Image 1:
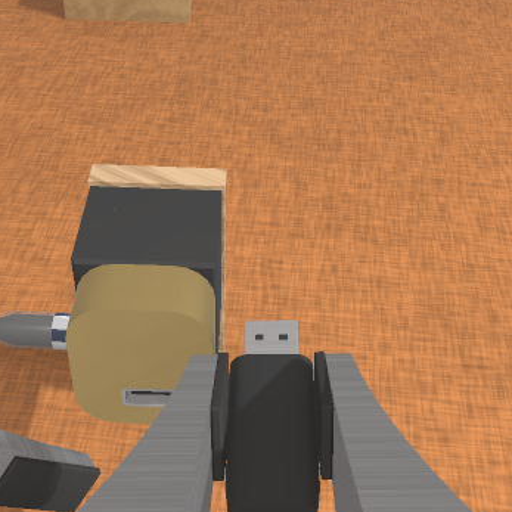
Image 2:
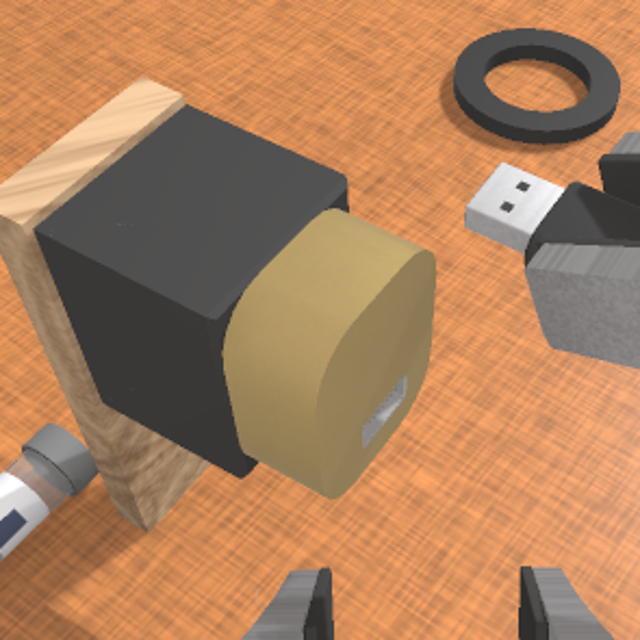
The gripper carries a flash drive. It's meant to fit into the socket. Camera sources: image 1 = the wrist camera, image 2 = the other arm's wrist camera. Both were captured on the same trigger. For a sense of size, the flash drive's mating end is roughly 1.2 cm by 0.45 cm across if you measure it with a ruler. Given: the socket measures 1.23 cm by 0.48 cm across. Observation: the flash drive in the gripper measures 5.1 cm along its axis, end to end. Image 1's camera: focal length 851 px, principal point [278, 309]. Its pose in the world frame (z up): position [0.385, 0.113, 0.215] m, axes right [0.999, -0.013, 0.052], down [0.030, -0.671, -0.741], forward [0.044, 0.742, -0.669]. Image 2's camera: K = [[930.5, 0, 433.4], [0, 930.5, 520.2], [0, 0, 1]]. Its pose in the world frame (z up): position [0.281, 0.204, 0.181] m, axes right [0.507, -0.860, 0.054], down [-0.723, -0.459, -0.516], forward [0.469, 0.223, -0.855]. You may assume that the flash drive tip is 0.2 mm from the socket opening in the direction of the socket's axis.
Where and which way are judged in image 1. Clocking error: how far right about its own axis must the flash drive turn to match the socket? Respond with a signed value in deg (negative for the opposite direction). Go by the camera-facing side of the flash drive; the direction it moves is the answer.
+3
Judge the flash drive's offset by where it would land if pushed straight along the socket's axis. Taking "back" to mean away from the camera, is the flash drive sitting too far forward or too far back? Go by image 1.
too far forward
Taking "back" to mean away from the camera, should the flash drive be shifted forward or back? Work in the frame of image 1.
back
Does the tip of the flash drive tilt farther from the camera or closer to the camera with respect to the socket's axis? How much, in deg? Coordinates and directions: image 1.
0 degrees
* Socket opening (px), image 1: [150, 397]
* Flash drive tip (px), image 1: [271, 327]
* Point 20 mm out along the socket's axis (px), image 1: [142, 462]
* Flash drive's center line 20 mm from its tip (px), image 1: [271, 391]
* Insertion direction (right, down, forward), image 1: [-0.01, -0.67, 0.74]
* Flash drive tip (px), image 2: [482, 194]
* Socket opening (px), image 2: [384, 411]
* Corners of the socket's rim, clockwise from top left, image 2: [404, 378], [403, 396], [365, 444], [364, 427]
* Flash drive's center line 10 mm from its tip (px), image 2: [537, 218]
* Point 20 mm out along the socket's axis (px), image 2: [488, 464]
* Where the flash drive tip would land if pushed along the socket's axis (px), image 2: [481, 193]
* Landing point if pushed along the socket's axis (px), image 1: [271, 326]
